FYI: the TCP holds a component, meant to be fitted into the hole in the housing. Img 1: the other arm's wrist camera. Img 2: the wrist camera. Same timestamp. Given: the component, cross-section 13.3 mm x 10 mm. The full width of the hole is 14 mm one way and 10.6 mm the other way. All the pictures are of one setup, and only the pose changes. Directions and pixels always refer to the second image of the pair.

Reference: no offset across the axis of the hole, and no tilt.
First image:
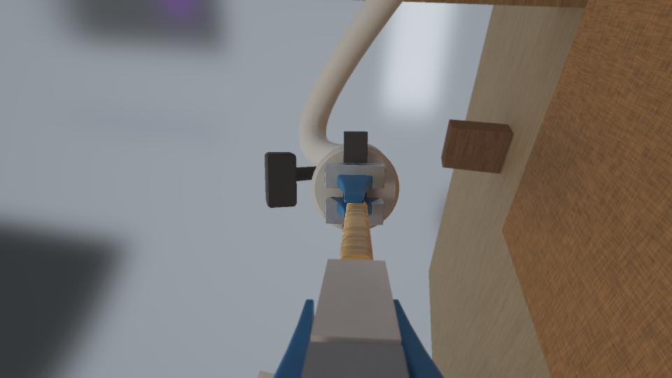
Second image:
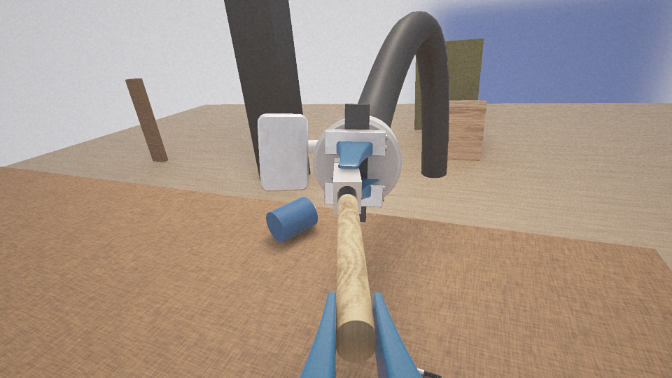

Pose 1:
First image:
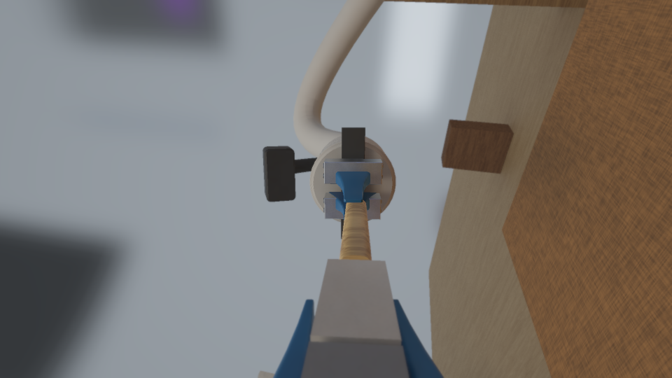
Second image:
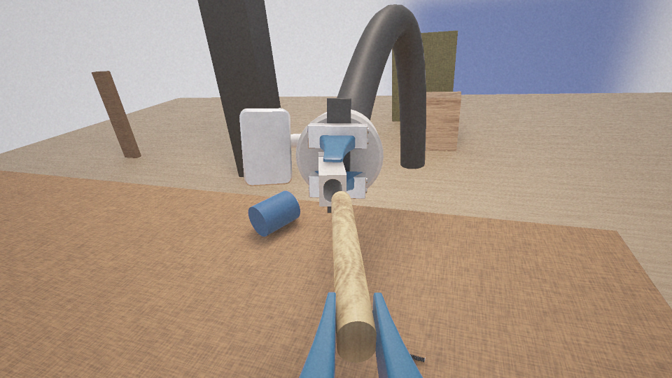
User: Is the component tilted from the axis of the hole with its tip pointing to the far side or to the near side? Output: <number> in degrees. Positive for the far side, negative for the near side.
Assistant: 0
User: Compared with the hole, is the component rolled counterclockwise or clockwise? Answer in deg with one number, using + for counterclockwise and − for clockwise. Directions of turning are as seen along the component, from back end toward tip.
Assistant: 0
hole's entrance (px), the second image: (332, 190)
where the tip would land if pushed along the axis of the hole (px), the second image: (338, 190)
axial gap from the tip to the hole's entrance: 19.0 mm
